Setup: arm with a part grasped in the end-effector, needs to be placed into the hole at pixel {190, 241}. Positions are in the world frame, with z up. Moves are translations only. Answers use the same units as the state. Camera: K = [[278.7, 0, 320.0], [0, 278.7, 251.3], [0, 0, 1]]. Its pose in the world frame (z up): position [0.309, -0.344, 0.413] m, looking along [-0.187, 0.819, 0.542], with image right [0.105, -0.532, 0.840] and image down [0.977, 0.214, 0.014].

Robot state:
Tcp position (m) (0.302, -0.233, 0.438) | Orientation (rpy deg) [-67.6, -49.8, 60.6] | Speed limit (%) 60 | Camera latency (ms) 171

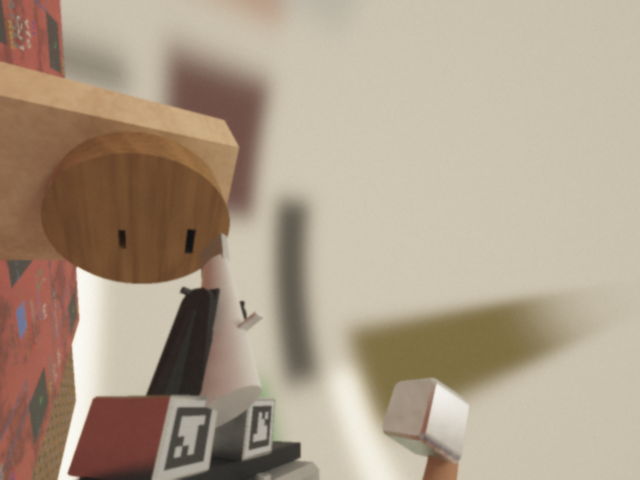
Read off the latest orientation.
[-67.6, -49.8, 60.6]

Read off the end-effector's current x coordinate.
0.302

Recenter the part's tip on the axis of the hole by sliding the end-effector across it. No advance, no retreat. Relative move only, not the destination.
(0.003, 0.004, -0.009)
